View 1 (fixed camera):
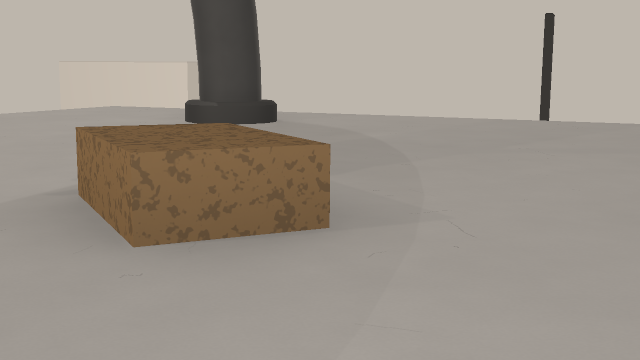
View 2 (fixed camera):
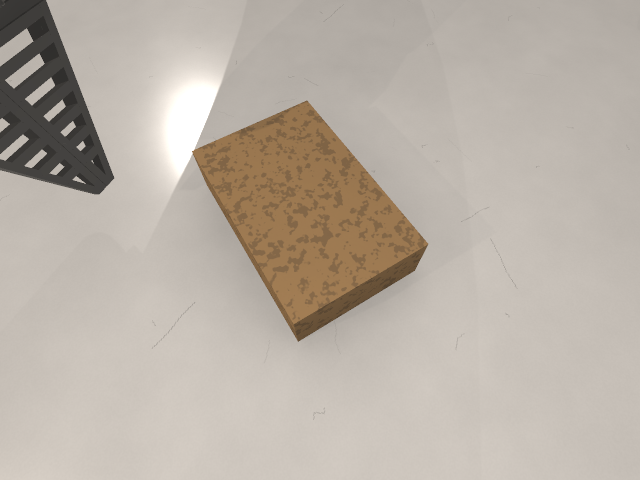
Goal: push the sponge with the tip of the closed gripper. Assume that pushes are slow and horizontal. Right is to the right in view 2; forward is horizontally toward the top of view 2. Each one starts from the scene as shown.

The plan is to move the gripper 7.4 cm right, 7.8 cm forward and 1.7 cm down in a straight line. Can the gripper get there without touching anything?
Yes.

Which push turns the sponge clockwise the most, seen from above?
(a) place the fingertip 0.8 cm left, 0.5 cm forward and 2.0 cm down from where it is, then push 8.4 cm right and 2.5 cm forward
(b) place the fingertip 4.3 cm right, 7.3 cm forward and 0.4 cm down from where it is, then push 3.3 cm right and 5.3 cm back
(a)

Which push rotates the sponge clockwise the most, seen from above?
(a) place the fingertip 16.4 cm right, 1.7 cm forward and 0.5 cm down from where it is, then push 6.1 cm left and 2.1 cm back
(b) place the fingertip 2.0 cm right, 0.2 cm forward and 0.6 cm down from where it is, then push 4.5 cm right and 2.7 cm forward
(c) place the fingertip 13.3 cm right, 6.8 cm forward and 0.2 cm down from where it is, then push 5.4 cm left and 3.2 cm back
(b)

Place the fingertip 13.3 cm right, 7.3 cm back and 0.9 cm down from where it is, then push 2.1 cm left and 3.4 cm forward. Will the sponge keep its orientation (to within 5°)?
Yes

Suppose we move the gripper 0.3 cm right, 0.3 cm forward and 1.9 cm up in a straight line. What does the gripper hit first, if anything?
Nothing

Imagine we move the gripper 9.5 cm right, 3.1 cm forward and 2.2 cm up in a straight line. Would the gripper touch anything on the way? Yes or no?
No
